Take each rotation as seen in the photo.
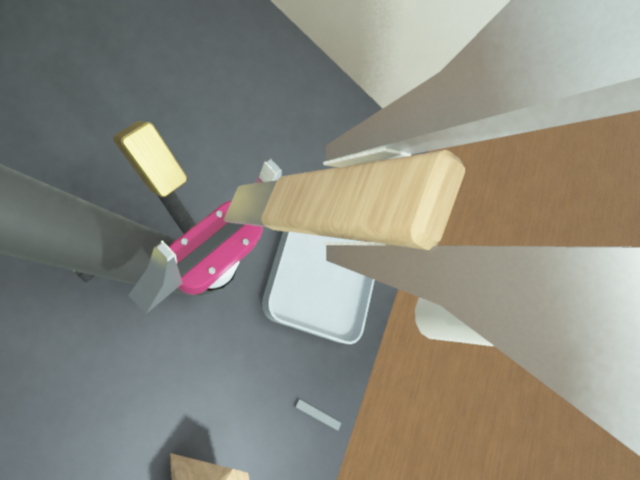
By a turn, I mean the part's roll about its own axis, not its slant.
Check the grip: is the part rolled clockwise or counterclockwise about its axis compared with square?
Clockwise

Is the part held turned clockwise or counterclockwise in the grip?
Clockwise
